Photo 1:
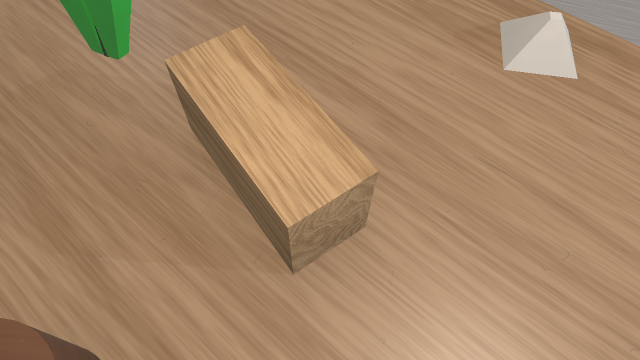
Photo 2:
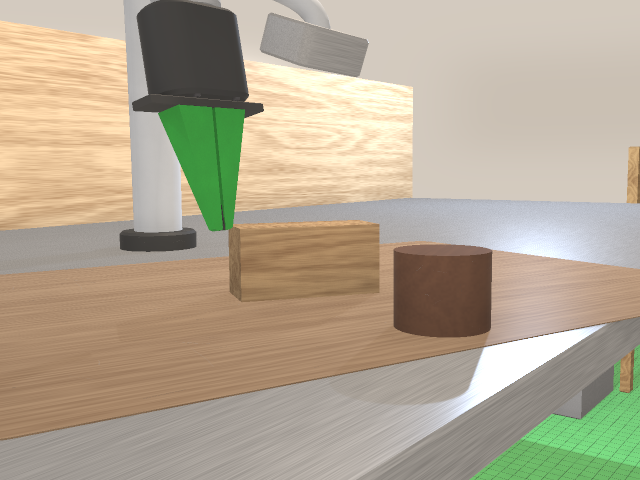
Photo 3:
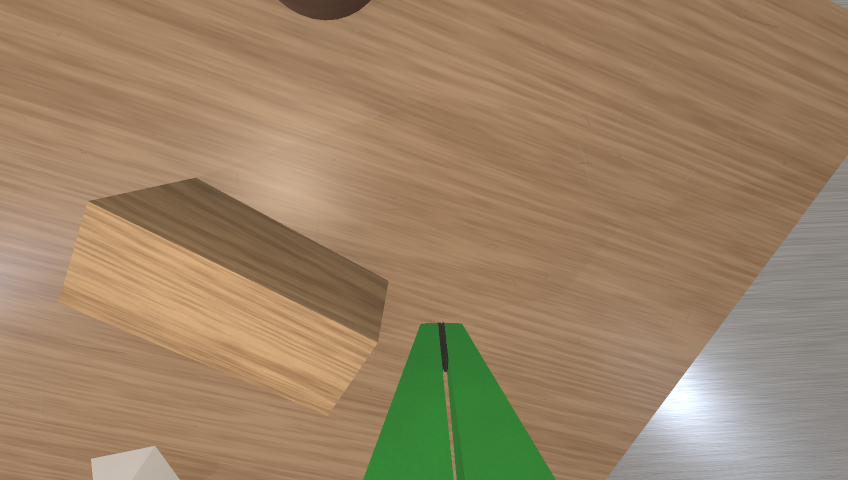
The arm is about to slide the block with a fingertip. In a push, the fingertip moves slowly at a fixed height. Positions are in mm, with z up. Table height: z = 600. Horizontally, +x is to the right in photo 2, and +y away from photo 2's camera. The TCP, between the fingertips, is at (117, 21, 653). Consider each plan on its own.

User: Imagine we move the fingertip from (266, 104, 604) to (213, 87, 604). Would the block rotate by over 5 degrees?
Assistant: No

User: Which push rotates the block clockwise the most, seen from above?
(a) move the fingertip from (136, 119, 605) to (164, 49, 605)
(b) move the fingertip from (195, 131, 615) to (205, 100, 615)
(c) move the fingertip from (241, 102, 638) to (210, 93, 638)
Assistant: (b)

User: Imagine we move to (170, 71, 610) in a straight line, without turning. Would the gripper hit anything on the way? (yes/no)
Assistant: yes

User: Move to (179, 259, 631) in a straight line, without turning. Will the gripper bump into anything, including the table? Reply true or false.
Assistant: true

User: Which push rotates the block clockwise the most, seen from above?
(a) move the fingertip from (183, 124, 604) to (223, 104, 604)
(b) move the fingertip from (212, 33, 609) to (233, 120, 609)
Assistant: (a)
